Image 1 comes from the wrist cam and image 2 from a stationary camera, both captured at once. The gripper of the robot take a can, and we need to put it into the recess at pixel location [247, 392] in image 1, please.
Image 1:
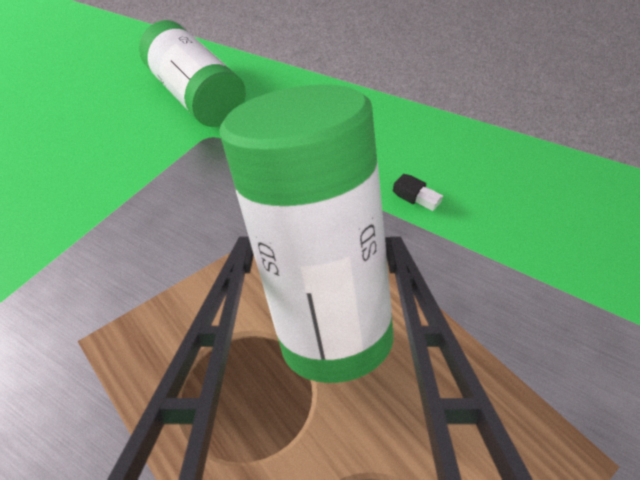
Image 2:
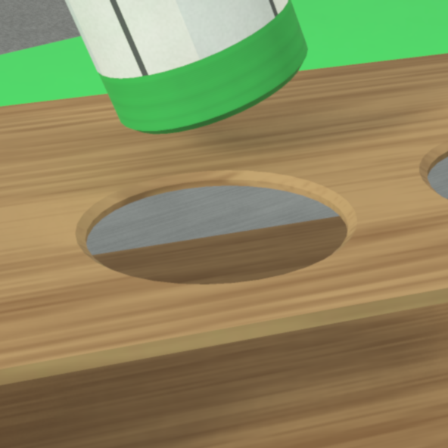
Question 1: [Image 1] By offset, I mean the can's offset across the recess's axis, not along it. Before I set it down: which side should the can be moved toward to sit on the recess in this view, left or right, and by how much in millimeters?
Left, 40.2 millimeters

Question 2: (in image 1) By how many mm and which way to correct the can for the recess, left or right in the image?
40.2 mm left

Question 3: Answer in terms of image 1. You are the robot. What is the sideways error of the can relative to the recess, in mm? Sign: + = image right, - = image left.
+40.2 mm

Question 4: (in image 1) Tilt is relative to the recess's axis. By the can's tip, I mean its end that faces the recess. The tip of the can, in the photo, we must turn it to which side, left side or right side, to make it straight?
left

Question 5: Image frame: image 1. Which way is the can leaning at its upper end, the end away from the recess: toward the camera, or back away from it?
Back away from it

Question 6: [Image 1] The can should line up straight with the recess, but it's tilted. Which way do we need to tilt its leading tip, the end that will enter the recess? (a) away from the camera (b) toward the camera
a

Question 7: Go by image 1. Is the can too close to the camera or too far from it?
Too far

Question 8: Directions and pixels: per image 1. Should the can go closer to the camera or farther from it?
Closer

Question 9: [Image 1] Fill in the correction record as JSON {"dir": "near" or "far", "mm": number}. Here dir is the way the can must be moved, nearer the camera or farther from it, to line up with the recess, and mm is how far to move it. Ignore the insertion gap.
{"dir": "near", "mm": 13.2}
